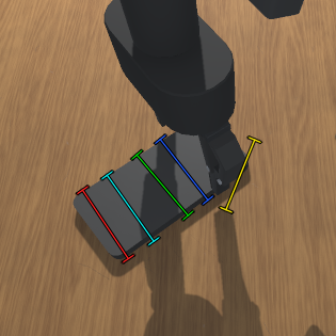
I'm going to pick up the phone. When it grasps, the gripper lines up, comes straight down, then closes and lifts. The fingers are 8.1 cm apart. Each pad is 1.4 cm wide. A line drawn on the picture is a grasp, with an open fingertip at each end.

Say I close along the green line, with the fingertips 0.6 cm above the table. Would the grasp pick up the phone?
Yes.
